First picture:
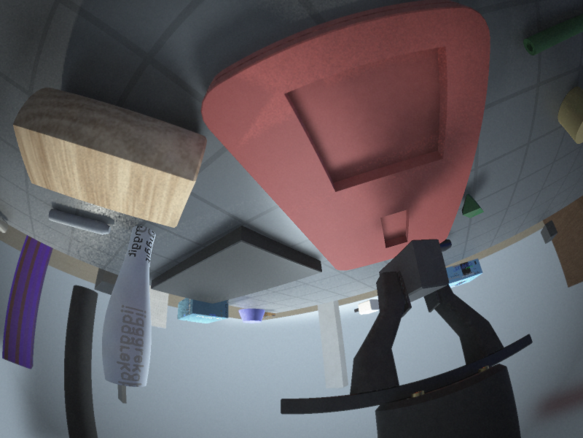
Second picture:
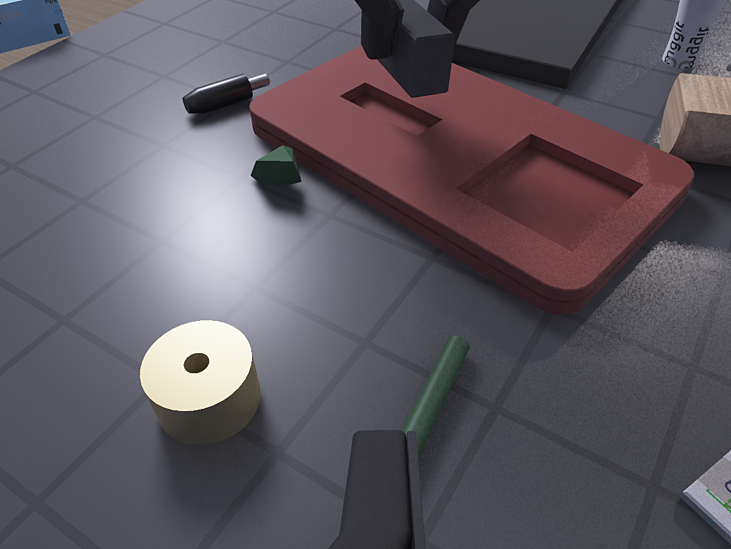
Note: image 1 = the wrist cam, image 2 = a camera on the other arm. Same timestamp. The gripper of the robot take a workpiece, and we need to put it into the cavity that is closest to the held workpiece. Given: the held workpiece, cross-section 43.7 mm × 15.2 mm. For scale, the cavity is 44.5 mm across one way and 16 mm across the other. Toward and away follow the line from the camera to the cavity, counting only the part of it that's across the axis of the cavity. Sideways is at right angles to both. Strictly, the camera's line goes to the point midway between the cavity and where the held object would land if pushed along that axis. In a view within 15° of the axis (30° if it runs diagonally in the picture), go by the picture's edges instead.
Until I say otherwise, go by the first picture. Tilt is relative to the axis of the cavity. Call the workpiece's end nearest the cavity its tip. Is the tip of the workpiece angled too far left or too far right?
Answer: Too far right

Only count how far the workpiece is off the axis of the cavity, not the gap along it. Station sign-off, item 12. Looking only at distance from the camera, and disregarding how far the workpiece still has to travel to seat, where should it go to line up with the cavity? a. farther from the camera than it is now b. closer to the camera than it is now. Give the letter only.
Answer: a

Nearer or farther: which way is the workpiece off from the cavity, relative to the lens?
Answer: Nearer

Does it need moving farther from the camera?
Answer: Yes.
